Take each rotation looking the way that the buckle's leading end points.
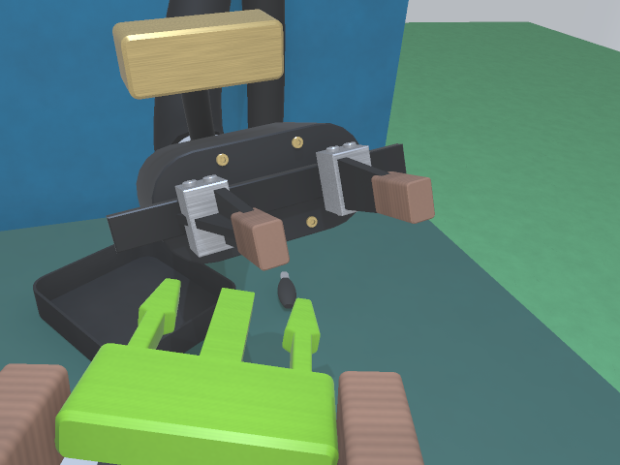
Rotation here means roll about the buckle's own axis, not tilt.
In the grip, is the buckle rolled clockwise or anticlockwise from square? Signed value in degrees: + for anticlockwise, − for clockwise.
-8

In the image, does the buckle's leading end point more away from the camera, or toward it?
away

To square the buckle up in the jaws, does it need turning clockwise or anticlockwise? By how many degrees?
anticlockwise, 8°
